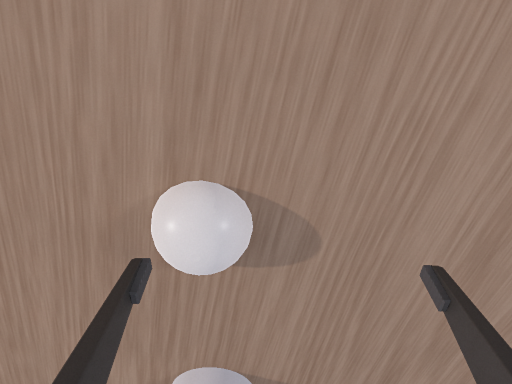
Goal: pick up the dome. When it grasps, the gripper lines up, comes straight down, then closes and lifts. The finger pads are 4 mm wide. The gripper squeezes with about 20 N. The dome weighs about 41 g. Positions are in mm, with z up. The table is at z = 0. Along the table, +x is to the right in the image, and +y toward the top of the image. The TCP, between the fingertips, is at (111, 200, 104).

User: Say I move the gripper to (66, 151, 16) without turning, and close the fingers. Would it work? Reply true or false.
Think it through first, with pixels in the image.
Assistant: Open fingertips: (126, 219) and (263, 223)
Their height above the table: 16 mm
Way in: clear.
The fingers overlap it by 14 mm from their tips.
They meet a corner or a slope.
That's too steep for friction to hold.
Answer: false

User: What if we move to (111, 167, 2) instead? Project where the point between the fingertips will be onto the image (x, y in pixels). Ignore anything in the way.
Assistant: (273, 186)

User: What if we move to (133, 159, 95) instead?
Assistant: (337, 329)

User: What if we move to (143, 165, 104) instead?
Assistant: (374, 339)

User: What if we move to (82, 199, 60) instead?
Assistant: (207, 190)
